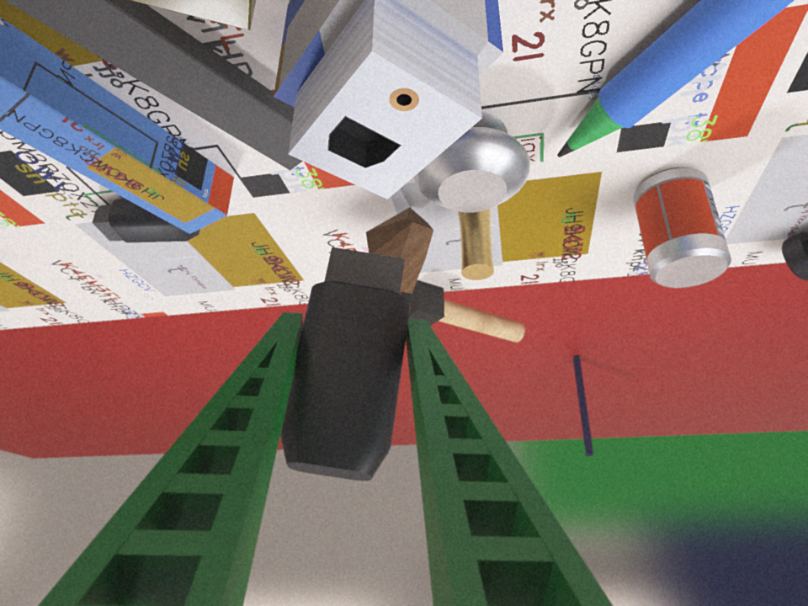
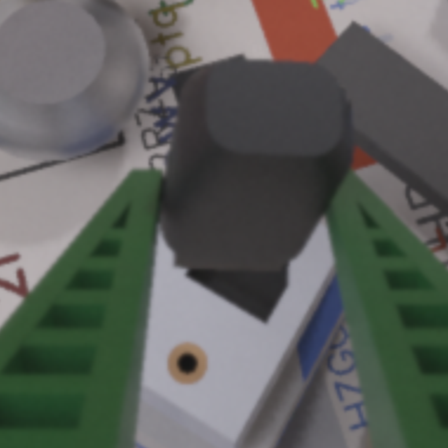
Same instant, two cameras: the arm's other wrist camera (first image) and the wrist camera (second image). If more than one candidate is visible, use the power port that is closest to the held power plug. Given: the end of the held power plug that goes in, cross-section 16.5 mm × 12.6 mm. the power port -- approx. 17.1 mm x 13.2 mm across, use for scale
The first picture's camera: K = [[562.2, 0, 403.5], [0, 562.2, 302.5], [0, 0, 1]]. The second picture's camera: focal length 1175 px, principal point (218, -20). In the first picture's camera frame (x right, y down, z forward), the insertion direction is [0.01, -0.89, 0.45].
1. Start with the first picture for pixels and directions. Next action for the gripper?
Swing the held power plug's rear end 7 degrees right, pivoting on its leading end. Twist it 31 degrees clockwise, as seen from its rear end. Move the held power plug 3 mm left and 5 mm away from the camera. Then slide it straight in.
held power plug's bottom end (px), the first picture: (367, 265)
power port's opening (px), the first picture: (360, 145)
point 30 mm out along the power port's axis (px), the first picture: (354, 238)
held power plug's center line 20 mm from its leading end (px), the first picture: (352, 345)
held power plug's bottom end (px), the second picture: (226, 230)
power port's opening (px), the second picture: (243, 268)
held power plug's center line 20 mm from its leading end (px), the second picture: (244, 184)
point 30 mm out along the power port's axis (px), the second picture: (246, 219)
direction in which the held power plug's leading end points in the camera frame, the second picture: [-0.12, 0.51, 0.85]
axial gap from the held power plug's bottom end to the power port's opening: 41 mm
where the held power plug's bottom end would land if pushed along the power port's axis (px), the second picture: (225, 295)
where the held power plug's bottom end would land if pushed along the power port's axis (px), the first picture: (373, 133)
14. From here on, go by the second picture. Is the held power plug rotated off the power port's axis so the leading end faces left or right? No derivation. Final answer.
left
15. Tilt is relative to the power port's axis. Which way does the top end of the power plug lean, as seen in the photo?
Right
